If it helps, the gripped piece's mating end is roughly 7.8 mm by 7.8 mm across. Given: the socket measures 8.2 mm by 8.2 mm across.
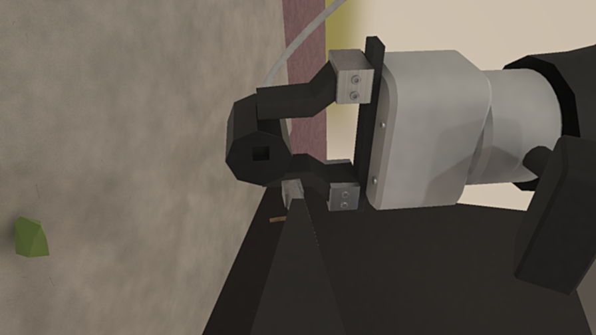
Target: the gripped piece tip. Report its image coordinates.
(290, 186)
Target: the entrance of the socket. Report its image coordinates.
(260, 154)
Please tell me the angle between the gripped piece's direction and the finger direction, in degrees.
13
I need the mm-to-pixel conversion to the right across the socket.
2.0
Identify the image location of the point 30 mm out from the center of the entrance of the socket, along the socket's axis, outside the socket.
(263, 192)
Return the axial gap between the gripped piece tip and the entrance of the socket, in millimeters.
29.6
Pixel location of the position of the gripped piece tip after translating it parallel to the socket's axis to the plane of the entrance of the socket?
(284, 148)
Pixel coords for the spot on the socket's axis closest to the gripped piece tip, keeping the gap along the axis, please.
(263, 192)
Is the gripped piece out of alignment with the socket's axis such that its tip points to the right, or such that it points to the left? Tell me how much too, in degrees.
5° left
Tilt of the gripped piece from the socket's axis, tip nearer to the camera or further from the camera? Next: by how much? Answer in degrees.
5° nearer
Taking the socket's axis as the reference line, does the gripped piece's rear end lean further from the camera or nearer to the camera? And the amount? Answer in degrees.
5° further
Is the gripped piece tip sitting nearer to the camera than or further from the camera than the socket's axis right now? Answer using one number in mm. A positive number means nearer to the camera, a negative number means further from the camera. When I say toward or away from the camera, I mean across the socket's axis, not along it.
+1.7
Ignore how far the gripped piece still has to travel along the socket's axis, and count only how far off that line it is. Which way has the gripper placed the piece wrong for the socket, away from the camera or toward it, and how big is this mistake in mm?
Toward the camera, 1.7 mm.
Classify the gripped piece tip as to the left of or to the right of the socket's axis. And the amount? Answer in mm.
11.9 mm right
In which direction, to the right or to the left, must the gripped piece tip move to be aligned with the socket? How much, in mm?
11.9 mm left
